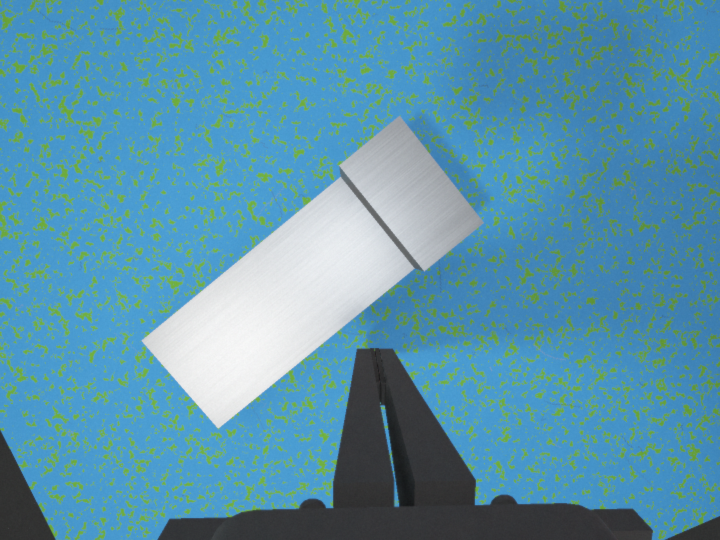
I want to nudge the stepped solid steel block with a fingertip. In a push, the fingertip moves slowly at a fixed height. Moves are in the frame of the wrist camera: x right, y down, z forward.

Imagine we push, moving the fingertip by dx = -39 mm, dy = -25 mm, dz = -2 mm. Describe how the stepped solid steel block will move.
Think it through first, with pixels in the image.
The push goes from (374, 356) to (283, 298).
In the image, it goes mostly left.
The center of mass is at (326, 265).
The push's line passes below the center of mass.
Pushing left, below the center of mass, turns it clockwise.
Answer: It slides, and turns clockwise by about 30° (seen from above).
